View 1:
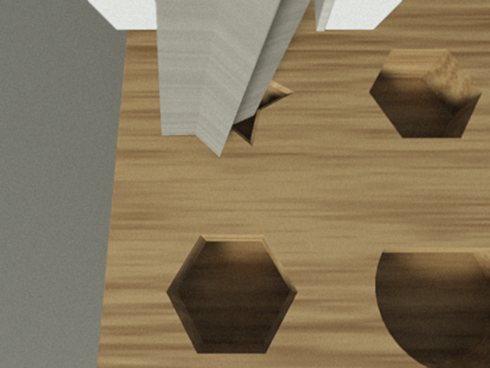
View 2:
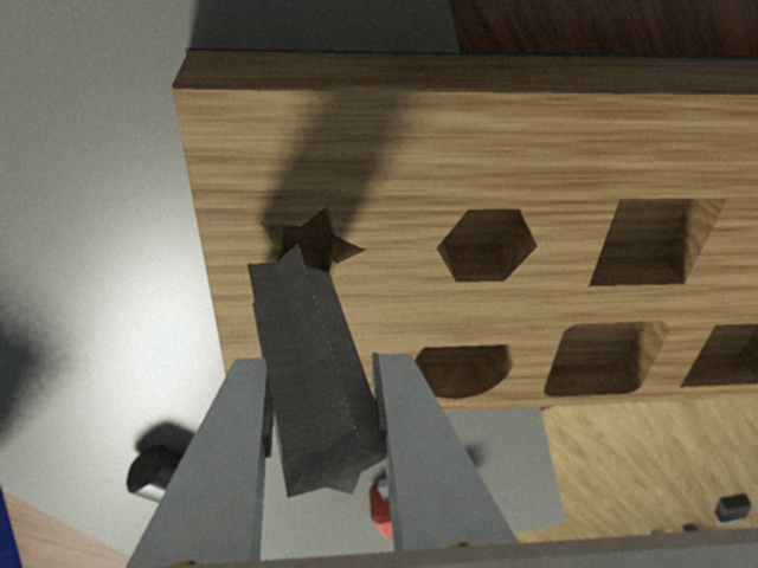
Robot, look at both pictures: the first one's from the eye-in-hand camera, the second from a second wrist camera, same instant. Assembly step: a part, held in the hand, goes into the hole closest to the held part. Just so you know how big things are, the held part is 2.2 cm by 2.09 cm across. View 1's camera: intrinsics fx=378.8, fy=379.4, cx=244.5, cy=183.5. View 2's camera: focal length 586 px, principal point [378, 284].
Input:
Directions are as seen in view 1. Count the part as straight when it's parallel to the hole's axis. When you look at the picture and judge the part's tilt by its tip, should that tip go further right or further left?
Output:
The tip should go further right.

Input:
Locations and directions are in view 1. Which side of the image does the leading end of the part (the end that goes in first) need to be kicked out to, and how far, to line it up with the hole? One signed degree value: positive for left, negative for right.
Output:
-10.9°

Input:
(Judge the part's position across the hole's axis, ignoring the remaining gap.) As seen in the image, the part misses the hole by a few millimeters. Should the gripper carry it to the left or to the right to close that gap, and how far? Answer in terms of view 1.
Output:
To the right, 7.3 mm

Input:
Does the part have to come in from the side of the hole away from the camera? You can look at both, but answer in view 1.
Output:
No

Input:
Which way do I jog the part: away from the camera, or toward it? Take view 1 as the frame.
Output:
away
